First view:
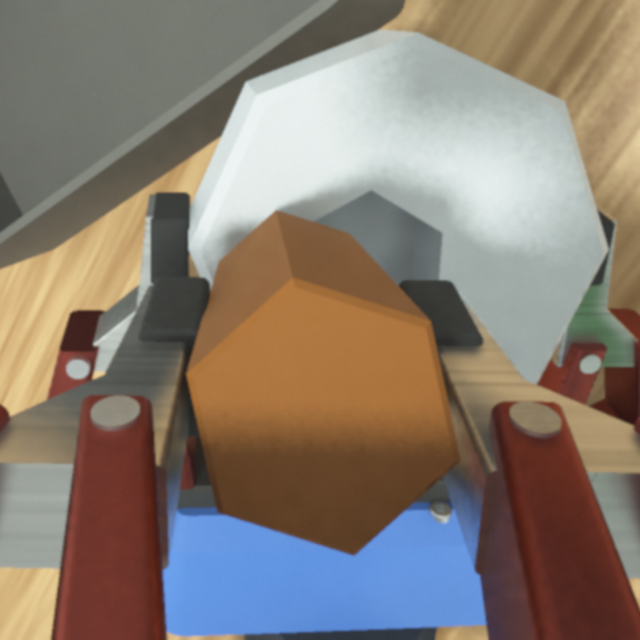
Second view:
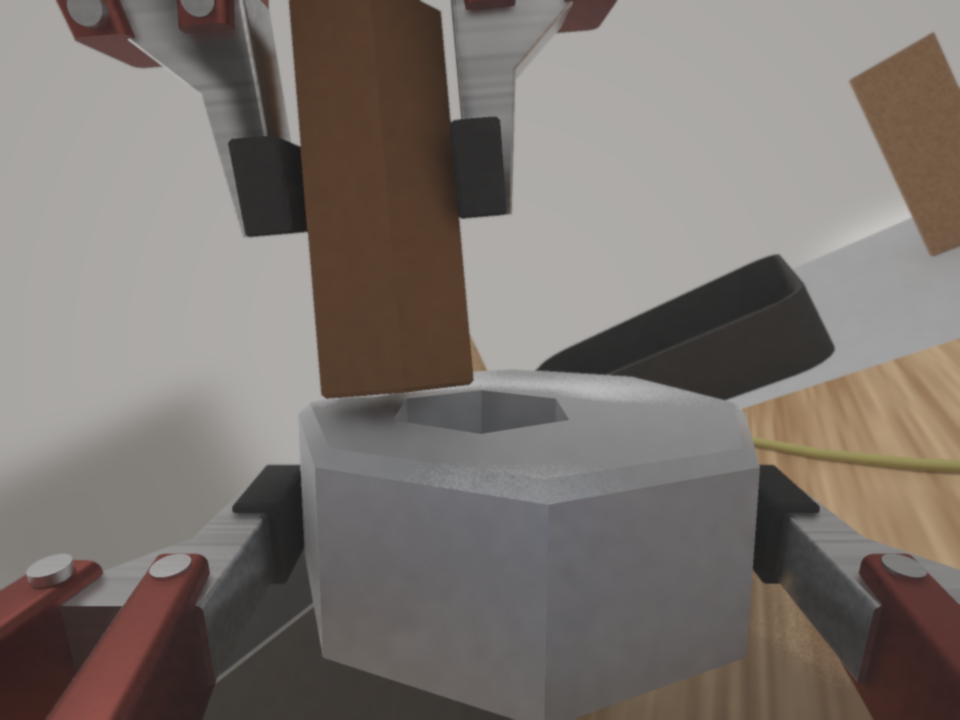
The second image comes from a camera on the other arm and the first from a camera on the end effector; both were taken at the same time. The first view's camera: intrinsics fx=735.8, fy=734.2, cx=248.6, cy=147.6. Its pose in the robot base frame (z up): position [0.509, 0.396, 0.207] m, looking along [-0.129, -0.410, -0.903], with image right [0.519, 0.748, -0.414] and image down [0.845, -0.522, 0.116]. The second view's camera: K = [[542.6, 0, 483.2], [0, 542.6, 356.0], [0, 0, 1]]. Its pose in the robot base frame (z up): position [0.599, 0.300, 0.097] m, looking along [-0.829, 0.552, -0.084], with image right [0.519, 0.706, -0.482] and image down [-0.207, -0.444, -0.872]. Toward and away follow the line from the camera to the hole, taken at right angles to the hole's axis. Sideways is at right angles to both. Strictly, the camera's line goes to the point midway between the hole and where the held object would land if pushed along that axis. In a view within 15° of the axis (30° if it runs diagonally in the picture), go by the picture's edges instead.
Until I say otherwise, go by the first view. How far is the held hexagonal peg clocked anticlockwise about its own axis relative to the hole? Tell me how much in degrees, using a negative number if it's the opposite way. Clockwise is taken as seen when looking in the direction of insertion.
14

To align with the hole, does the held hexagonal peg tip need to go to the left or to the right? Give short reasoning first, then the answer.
Tip at (292, 283), hole at (366, 274)
Gap along the axis ≈ 3.1 mm
Pushed straight in, it lands at (289, 277)
Its miss has a component of 69.7 px to the left
Scale that way ≈ 5.59 px/mm
Offset = 69.7 / 5.59 = 12.5 mm
Answer: right

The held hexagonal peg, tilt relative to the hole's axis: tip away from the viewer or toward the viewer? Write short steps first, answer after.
Tip at (292, 283)
50 mm back along its center line: (315, 381)
If it were straight, that would be at (353, 451)
The difference has a component of 75.7 px toward the viewer
At about 8.48 px/mm, that's 75.7 / 8.48 = 8.9 mm
Its tail end leans asin(8.9 / 50) = 10° that way, so its tip points away from the viewer
Answer: away

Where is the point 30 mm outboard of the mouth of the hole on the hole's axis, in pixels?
(416, 348)

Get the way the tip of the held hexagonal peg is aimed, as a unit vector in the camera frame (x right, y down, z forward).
[0.01, -0.02, 1.00]

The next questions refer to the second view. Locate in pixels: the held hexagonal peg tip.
(397, 390)

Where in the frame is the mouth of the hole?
(481, 408)

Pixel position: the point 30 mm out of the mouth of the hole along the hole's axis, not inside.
(481, 223)

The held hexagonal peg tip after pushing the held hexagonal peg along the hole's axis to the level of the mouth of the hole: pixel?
(397, 409)

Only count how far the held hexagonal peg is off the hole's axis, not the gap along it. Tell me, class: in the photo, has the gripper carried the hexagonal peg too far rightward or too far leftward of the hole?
It has carried it too far leftward.

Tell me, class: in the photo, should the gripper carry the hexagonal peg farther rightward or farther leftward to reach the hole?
It should carry it farther rightward.
